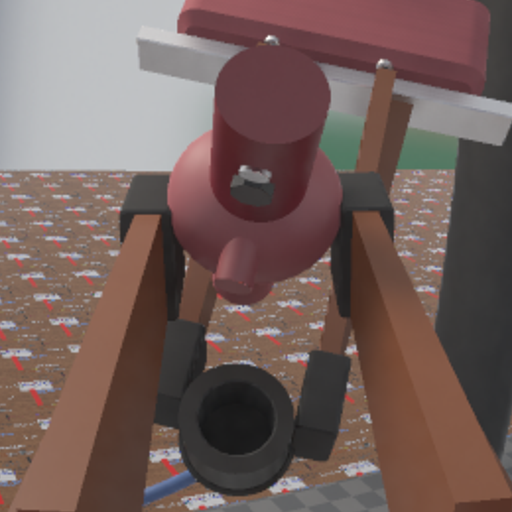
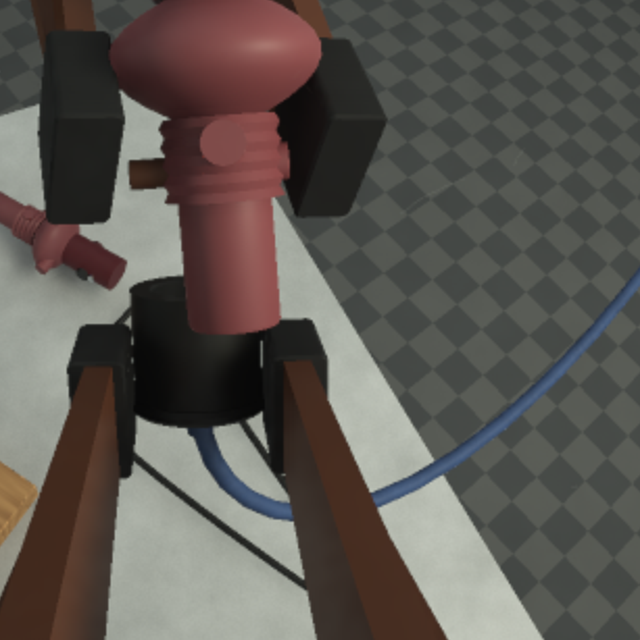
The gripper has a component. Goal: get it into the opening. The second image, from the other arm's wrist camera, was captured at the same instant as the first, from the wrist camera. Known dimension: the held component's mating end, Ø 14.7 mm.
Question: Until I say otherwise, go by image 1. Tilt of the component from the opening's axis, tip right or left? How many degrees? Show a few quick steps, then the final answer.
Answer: Tip at x=243, y=276
50 mm back along its center line: x=258, y=180
If it were straight, that would be at x=245, y=168
The difference has a component of 13.5 px right
At about 5.55 px/mm, that's 13.5 / 5.55 = 2.4 mm
Its tail end leans asin(2.4 / 50) = 3° that way, so its tip points left
=> Left, 3°
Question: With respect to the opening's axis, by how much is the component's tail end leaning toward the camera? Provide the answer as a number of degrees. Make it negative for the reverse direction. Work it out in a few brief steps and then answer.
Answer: If it were straight, the component would be seen about 23° from end-on
It's seen about 20° from end-on
Its tail end leans 23 - 20 = 3° toward the camera, so its tip points away from the camera
=> +3
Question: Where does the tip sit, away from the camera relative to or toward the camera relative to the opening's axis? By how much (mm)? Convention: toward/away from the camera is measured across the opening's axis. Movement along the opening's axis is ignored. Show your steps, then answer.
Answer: Image 1: tip at x=243, y=276, opening at x=236, y=417
Image 2: tip at x=235, y=324, opening at x=195, y=287
Let g be the gap along the axis, d the offset away from image 1's camera, and s the offset to the right in image 1
s ≈ 1.5 mm
In image 1 it looks 32.5 mm out along the axis: 0.24 g + 0.97 d - 0.02 s = 32.5
In image 2 it looks -6.1 mm out along the axis: 0.98 g - 0.2 d - 0.05 s = -6.1
Solving: g = 0.7 mm, d = 33.4 mm
=> Away, 33.4 mm
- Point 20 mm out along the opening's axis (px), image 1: x=236, y=393
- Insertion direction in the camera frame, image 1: [-0.10, 0.56, 0.82]
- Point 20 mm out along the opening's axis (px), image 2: x=192, y=183
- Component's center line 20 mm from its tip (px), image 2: x=224, y=198
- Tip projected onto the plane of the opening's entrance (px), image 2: x=235, y=328
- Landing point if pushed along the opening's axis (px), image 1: x=243, y=277
